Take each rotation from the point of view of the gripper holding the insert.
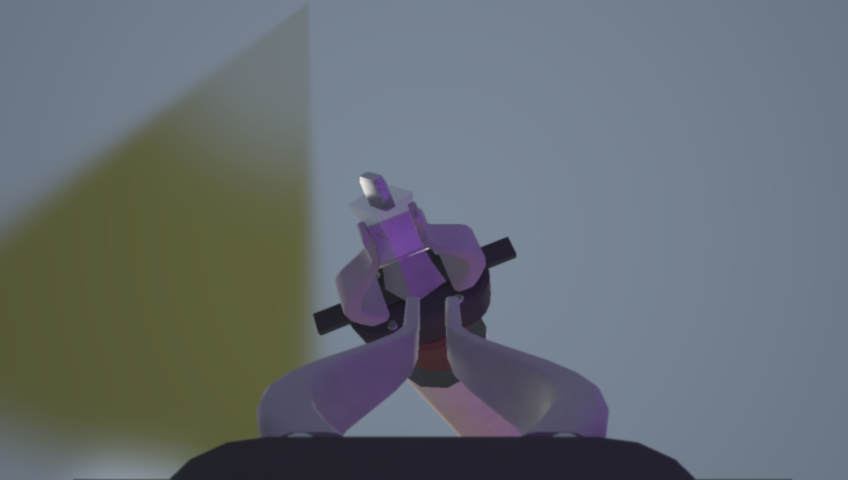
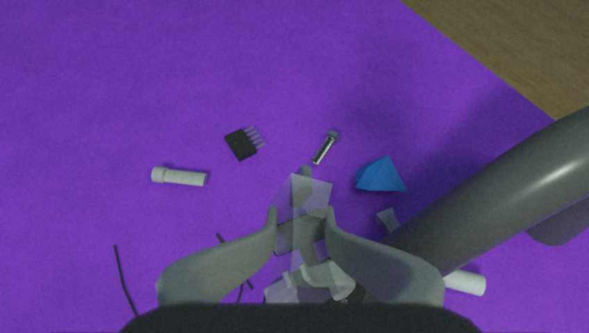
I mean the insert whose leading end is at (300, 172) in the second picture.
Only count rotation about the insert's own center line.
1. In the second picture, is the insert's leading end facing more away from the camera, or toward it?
Away
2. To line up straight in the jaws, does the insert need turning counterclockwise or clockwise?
Counterclockwise
